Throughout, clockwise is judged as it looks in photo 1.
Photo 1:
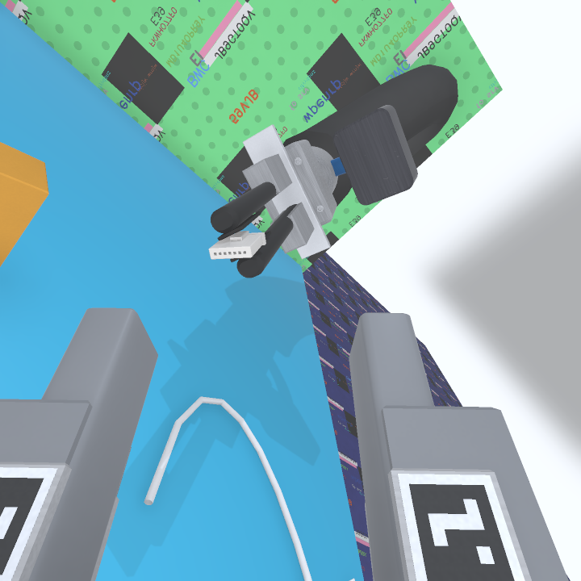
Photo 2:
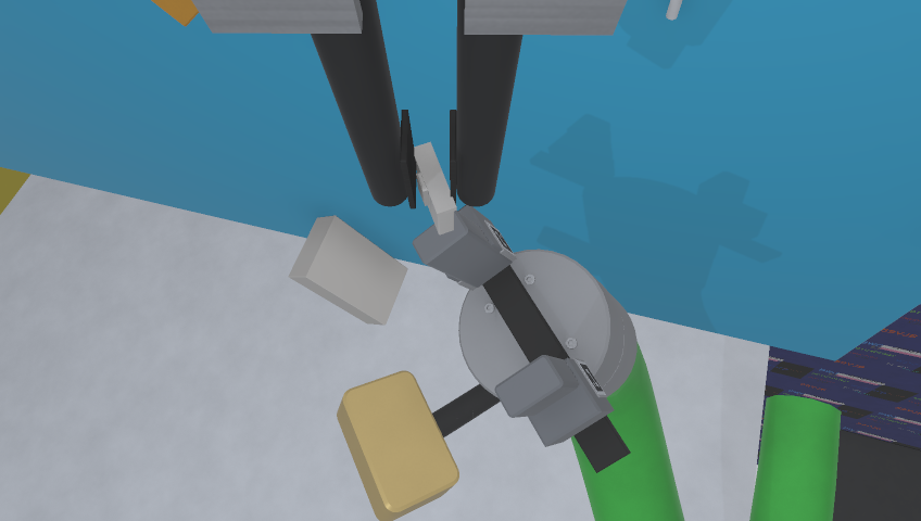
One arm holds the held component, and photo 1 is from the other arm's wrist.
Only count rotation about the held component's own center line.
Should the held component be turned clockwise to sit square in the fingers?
no
